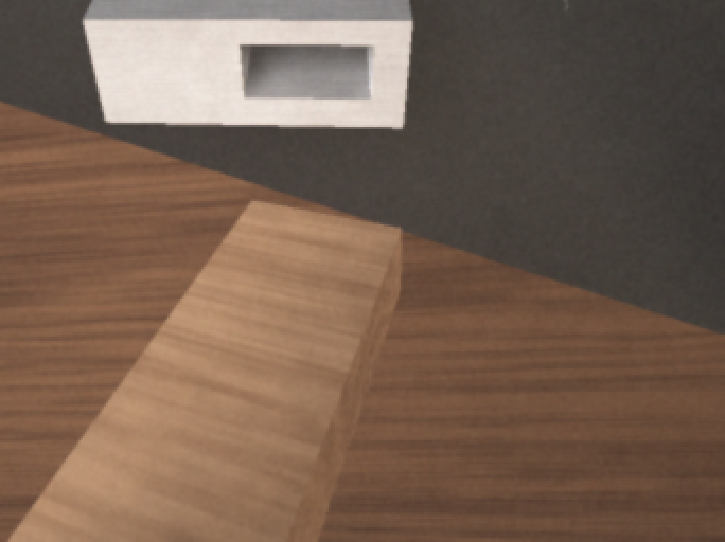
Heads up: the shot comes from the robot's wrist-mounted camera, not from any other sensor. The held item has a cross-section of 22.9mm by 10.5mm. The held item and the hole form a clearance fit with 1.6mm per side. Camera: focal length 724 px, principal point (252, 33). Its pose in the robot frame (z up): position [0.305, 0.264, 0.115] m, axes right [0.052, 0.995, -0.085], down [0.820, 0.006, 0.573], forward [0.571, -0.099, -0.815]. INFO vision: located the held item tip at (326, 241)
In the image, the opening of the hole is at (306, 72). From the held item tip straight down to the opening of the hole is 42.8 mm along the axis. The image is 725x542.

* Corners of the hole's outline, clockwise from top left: (239, 44), (374, 45), (371, 99), (243, 97)

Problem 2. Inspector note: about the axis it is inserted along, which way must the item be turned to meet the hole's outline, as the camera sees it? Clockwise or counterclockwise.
clockwise

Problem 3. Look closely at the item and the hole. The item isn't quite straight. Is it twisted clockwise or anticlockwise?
anticlockwise
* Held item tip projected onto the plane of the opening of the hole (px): (326, 67)
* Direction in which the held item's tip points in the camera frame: [0.39, -0.35, 0.85]

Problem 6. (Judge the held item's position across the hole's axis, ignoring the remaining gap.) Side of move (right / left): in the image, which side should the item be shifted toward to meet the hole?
Left

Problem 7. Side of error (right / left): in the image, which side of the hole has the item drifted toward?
Right

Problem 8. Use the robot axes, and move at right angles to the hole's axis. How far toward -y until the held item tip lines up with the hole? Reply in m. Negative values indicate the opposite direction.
0.0039

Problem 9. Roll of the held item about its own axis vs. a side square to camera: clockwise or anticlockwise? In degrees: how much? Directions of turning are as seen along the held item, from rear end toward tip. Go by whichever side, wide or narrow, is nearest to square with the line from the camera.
Anticlockwise, 23°

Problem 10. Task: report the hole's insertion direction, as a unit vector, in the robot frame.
[0.00, 0.00, -1.00]
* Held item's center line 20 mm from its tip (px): (278, 334)

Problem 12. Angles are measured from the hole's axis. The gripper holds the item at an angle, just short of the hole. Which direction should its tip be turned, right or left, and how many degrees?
Left, 18 degrees

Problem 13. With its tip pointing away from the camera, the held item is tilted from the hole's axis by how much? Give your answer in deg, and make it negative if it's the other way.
13

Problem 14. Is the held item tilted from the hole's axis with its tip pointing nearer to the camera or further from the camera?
Further
